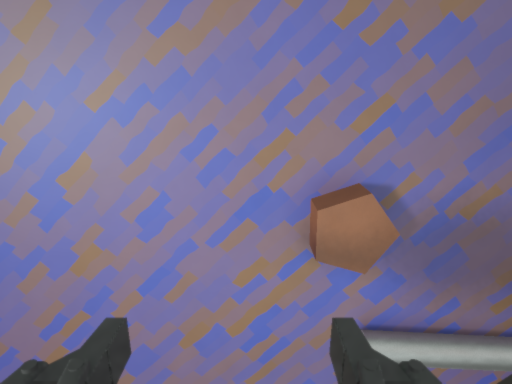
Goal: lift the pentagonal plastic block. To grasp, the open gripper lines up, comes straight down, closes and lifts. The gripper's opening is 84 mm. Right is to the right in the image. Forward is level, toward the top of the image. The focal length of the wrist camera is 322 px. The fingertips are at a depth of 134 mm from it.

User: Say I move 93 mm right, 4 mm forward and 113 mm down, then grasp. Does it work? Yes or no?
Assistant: Yes

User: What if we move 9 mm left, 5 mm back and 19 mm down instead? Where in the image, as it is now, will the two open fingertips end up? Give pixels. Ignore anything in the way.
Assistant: (125, 317) and (301, 317)

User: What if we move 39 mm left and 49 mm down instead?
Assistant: (92, 273) and (241, 273)
